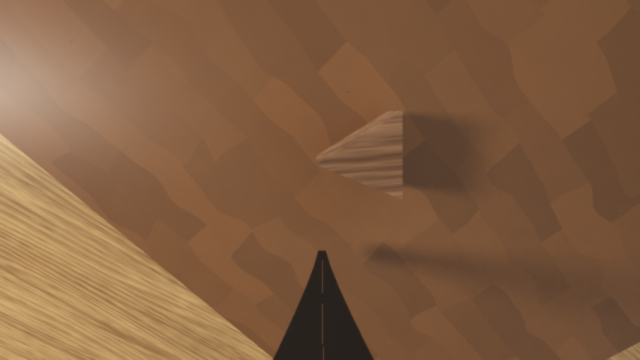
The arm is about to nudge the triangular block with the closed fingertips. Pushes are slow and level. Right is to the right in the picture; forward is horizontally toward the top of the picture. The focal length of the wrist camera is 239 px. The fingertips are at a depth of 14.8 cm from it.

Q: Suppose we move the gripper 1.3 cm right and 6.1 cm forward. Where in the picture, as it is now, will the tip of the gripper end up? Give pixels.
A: (345, 159)

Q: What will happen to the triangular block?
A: It slides, and turns clockwise by about 25° (seen from above).

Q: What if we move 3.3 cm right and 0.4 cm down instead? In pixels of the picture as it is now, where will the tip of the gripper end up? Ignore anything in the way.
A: (373, 254)

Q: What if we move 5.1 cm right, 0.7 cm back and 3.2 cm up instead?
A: (425, 306)

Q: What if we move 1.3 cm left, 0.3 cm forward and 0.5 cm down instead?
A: (302, 249)
